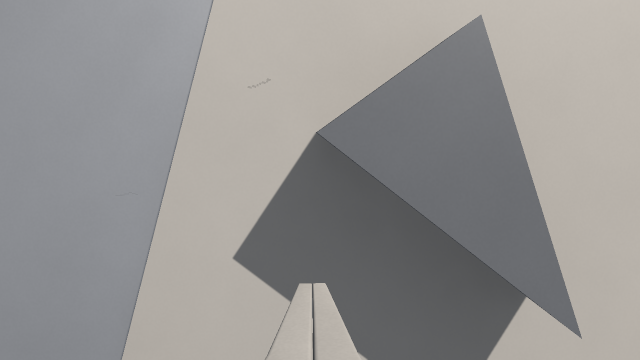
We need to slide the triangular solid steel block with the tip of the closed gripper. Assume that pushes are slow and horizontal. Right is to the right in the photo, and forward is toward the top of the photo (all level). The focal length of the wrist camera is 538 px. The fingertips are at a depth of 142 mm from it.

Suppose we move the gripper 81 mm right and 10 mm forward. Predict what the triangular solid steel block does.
It slides, and turns counterclockwise by about 25° (seen from above).
